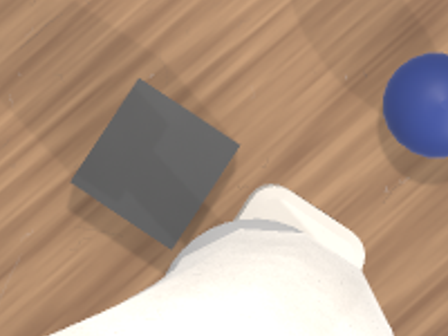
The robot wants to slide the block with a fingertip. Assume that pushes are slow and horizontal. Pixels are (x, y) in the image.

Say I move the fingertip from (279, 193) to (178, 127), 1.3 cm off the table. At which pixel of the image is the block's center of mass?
(156, 162)

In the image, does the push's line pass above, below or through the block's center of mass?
Above it

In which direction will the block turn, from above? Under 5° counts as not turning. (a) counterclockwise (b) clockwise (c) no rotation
a
